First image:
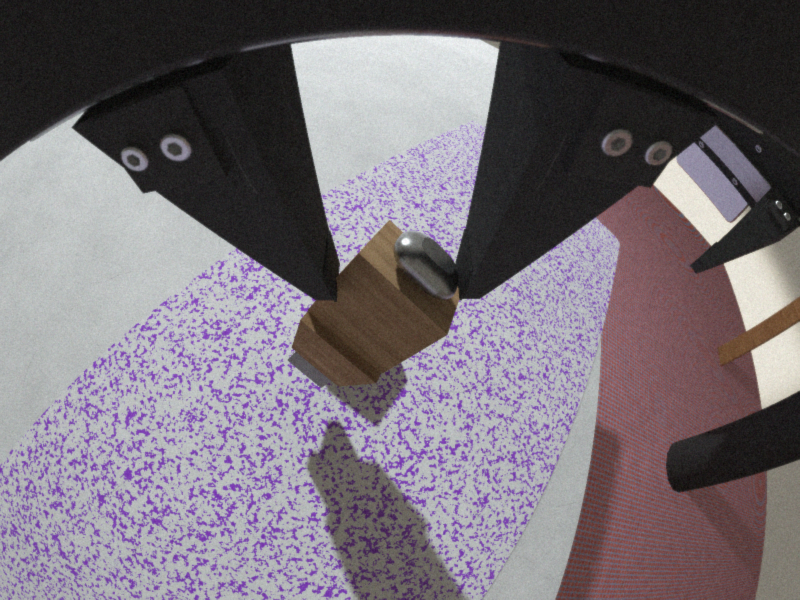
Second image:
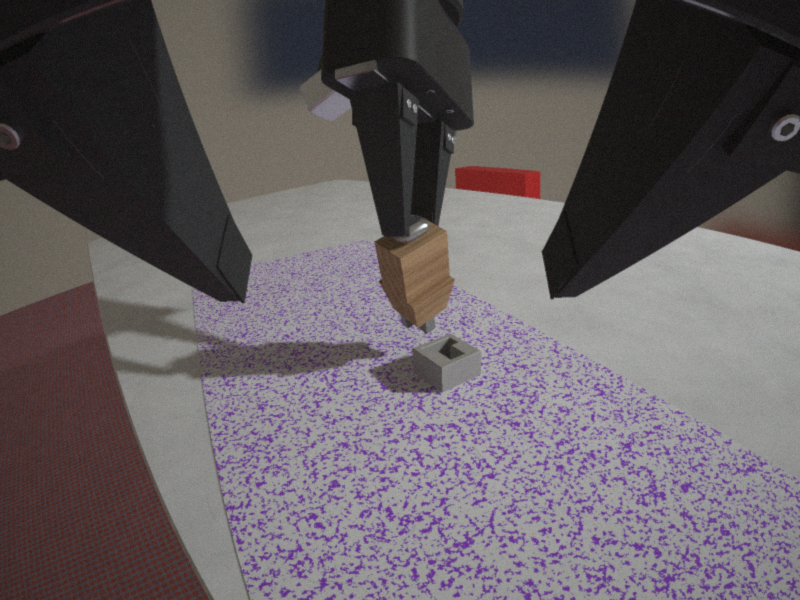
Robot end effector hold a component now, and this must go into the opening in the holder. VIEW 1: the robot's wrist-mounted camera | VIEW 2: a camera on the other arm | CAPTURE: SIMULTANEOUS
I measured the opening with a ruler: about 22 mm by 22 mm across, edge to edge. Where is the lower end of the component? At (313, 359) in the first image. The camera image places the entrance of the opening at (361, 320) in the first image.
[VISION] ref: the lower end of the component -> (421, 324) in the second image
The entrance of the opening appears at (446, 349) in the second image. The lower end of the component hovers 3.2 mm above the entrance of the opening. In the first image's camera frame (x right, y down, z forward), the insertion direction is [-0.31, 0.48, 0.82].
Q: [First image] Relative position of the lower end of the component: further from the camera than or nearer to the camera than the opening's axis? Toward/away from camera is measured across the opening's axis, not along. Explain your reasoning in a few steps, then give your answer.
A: The first image: tip at (313, 359), opening at (361, 320)
The second image: tip at (421, 324), opening at (446, 349)
Let g be the gap along the axis, d the offset away from the first image's camera, and s the offset to the right in the first image
s ≈ -14.2 mm
In the first image it looks -25.7 mm out along the axis: 0.48 g + 0.87 d + 0.08 s = -25.7
In the second image it looks 17.3 mm out along the axis: 0.87 g - 0.29 d - 0.41 s = 17.3
Solving: g = 3.2 mm, d = -30.0 mm
So: nearer

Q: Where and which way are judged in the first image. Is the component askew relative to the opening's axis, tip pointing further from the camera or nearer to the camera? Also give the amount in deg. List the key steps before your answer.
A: Tip at (313, 359)
50 mm back along its center line: (374, 308)
If it were straight, that would be at (326, 309)
The difference has a component of 23.2 px further from the camera
At about 2.59 px/mm, that's 23.2 / 2.59 = 9.0 mm
Its back end leans asin(9.0 / 50) = 10° that way, so its tip points nearer to the camera
So: nearer, 10°
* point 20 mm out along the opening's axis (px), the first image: (370, 301)
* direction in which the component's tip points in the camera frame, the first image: [-0.61, 0.48, 0.63]
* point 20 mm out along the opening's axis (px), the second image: (445, 320)
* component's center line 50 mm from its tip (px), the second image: (414, 267)
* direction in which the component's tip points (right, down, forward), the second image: [0.12, 0.72, 0.68]
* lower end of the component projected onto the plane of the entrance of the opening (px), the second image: (422, 328)
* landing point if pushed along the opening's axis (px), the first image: (313, 362)
